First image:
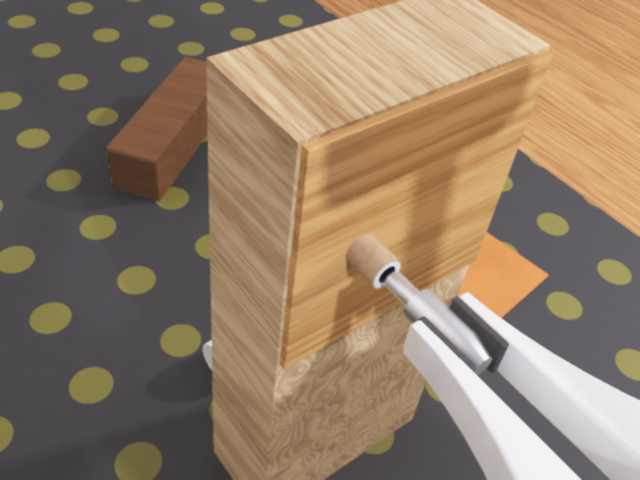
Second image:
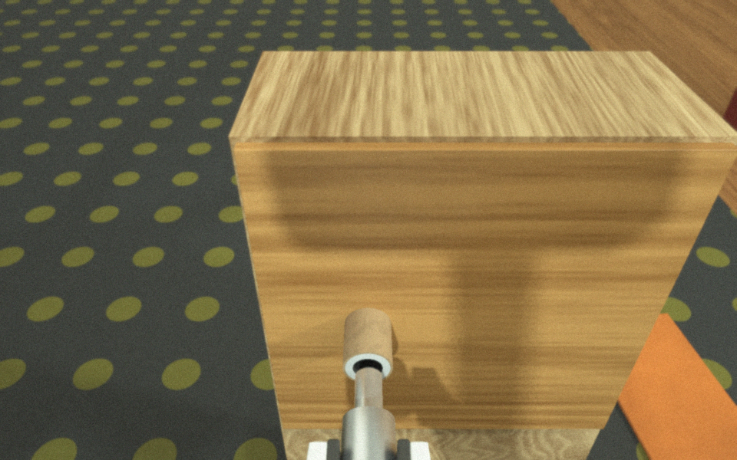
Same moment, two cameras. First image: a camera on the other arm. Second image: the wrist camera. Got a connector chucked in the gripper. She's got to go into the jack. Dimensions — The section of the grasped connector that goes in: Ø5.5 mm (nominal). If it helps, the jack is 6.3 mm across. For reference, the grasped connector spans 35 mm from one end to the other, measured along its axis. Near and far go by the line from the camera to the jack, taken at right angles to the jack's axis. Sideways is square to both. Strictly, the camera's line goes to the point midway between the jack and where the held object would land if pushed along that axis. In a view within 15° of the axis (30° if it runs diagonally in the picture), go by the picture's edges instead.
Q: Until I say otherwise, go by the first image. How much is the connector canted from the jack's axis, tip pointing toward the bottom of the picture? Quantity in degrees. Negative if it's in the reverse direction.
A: 0
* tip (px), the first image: (390, 277)
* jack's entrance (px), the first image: (387, 274)
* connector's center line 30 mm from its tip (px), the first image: (467, 352)
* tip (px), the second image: (368, 373)
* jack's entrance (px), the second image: (367, 368)
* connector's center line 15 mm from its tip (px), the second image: (368, 441)
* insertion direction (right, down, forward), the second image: [0.00, -0.63, 0.78]
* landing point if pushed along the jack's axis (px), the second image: (368, 368)
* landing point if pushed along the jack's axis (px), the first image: (387, 274)
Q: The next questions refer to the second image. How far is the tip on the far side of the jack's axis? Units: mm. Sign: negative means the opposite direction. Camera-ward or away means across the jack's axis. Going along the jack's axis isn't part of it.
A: 0.0
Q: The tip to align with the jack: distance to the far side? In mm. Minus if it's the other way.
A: 0.0
